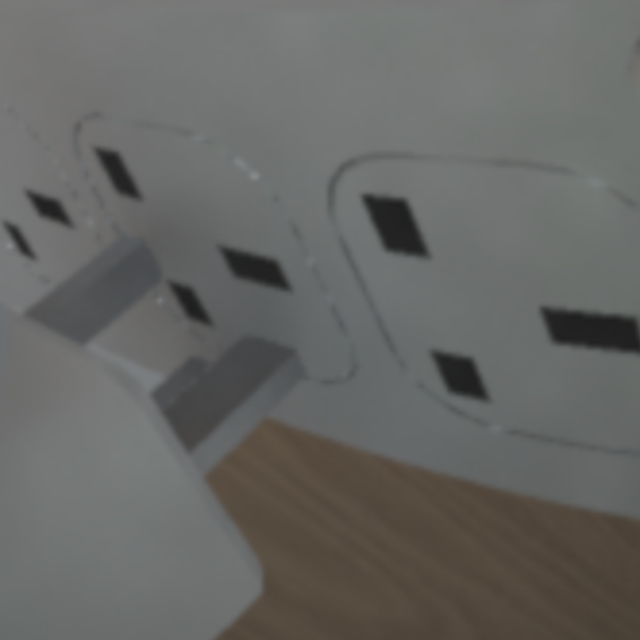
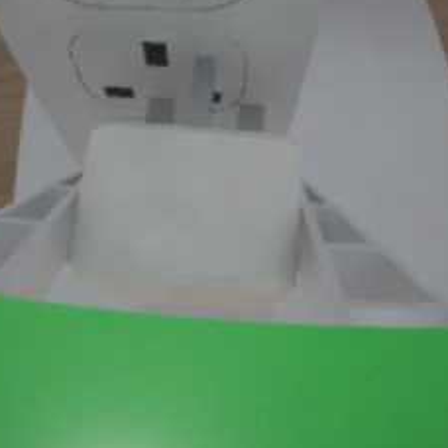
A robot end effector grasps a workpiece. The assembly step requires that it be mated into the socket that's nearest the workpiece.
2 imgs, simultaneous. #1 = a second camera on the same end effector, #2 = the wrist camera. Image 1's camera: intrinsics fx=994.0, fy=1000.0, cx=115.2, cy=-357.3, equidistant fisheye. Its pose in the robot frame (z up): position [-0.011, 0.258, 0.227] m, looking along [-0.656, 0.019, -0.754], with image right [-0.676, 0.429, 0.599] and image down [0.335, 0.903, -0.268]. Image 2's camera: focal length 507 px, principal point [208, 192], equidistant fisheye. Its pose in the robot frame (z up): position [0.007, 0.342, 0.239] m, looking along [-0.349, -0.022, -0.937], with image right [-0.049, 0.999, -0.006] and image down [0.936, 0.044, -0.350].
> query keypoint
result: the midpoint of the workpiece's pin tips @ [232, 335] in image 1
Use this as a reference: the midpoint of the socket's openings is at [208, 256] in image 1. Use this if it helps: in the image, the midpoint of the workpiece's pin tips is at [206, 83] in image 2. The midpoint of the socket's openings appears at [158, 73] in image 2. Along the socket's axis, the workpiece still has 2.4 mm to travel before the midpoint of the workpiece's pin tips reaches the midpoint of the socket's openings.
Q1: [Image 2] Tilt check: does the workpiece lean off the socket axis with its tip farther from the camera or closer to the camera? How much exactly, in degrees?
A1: 1.3° closer
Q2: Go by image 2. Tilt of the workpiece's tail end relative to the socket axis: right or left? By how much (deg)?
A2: 0.9° left
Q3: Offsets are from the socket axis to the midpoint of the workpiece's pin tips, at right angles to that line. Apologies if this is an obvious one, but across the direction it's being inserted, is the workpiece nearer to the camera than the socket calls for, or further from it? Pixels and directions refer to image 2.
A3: nearer
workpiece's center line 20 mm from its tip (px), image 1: [110, 445]
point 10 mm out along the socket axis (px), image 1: [148, 312]
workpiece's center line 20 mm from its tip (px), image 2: [197, 163]
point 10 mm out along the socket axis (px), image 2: [153, 110]
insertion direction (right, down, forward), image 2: [0.08, -0.93, 0.35]
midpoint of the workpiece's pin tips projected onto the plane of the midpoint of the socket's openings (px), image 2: [207, 75]
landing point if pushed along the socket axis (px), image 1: [245, 322]
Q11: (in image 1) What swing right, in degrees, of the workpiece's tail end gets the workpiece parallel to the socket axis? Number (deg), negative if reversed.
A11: +1.6
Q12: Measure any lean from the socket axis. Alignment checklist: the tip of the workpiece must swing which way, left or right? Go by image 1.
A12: left
